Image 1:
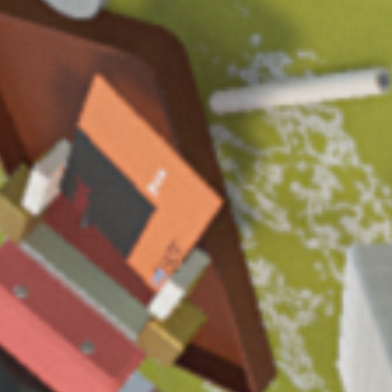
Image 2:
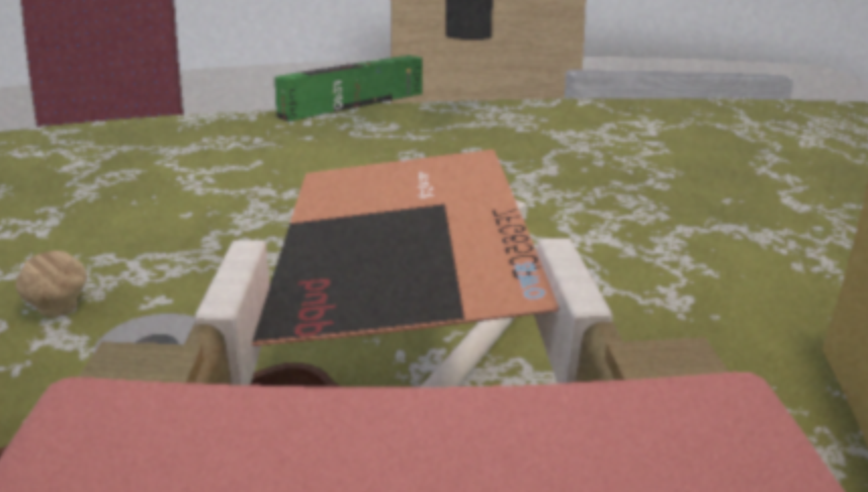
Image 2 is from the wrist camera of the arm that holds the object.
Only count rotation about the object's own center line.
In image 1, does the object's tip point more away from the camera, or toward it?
Toward
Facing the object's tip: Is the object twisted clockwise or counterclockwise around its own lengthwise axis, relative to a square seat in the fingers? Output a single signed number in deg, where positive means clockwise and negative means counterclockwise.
7
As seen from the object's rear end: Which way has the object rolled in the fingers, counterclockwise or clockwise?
Counterclockwise
